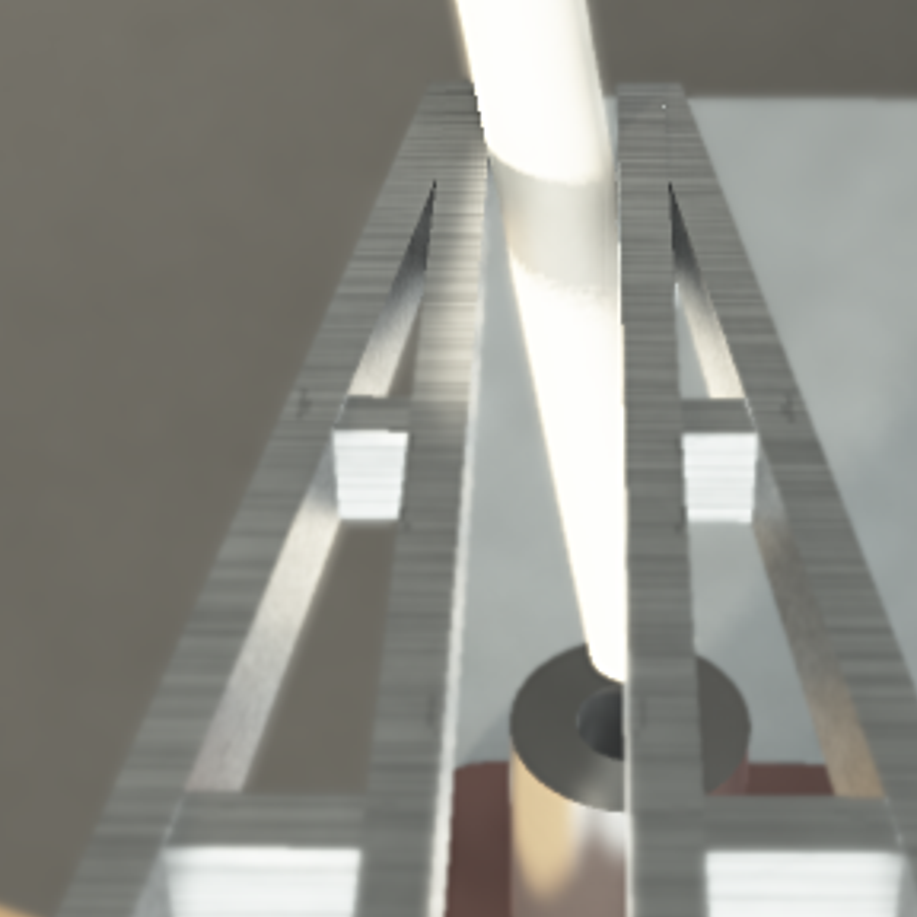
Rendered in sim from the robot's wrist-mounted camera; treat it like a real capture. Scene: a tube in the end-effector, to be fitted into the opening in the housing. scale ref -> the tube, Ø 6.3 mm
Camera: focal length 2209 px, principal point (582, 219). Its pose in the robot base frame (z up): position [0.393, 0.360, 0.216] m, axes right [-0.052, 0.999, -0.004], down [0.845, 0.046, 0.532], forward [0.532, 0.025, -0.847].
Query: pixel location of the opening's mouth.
(630, 721)
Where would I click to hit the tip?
(642, 644)
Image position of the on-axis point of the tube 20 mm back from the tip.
(592, 376)
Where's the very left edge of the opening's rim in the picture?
(576, 719)
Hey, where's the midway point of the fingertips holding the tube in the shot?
(555, 115)
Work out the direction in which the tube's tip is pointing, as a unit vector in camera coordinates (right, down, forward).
[0.15, 0.84, 0.51]
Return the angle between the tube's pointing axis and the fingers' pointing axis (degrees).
92
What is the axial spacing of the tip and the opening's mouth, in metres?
0.0065
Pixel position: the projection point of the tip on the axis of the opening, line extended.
(632, 643)
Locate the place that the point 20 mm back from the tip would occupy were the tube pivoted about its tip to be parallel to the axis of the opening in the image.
(650, 375)
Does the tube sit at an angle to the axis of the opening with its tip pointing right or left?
Right
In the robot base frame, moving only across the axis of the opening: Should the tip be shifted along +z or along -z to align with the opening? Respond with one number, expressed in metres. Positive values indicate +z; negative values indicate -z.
-0.0001
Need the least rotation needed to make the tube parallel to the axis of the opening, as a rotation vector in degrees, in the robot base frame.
[0, 1, -9]
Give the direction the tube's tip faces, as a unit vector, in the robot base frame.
[0.98, 0.21, 0.01]
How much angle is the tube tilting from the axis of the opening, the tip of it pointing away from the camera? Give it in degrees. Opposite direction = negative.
0
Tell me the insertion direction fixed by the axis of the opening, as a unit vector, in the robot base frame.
[1.00, 0.04, 0.00]
